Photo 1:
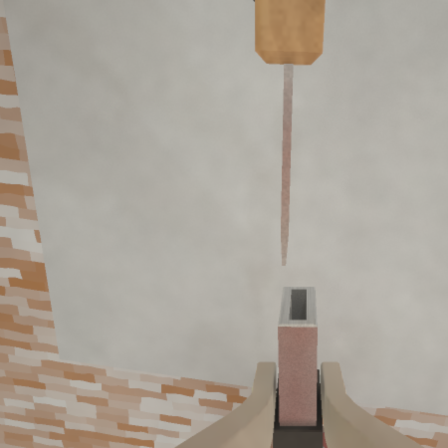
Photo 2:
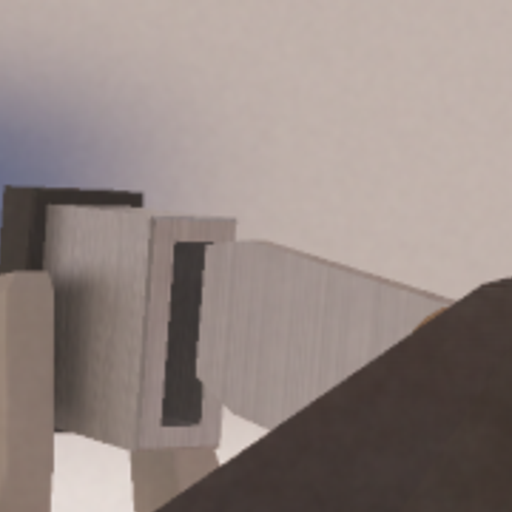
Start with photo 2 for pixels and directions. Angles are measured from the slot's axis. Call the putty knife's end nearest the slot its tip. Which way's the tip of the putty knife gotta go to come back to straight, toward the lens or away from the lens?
Away

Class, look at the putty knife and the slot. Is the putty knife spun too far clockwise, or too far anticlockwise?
anticlockwise

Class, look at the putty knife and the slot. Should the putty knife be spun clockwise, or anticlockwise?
clockwise

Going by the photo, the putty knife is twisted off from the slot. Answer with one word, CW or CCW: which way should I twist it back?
CW

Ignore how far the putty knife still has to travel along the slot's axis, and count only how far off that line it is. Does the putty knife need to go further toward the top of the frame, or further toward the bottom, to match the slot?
Further toward the bottom

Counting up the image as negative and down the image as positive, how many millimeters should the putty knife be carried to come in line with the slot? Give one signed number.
+2.3 mm

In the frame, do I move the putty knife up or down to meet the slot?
down

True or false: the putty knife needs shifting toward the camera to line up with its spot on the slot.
False

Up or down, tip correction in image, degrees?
Down 5°

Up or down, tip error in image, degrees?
Up 5°
